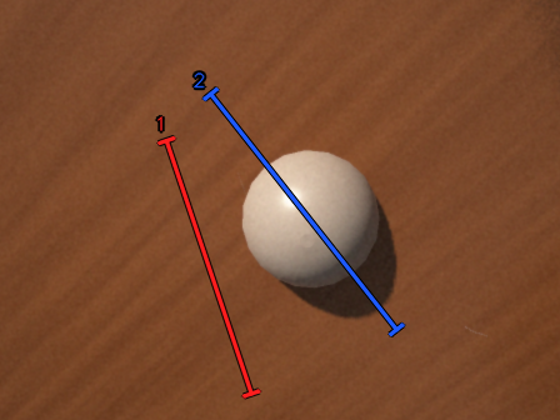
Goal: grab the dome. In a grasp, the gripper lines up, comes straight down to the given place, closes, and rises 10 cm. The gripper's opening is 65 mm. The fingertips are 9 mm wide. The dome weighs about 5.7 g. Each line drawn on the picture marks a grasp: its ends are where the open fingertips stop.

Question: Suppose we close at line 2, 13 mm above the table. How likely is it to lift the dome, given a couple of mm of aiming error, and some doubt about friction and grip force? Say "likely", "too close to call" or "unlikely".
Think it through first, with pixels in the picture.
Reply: Open fingertips: (210, 94) and (396, 329)
Way in: clear.
The fingers overlap it by 3 mm from their tips.
They meet a corner or a slope.
That's too steep for friction to hold.
Answer: unlikely
